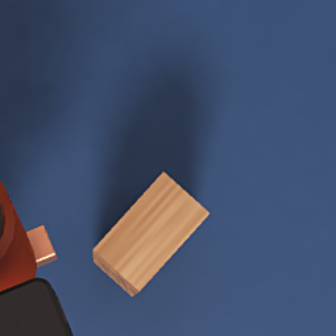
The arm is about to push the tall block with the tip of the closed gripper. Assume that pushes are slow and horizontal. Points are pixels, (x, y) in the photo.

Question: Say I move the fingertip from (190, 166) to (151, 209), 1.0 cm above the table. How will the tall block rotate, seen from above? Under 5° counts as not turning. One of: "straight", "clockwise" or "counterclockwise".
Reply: counterclockwise
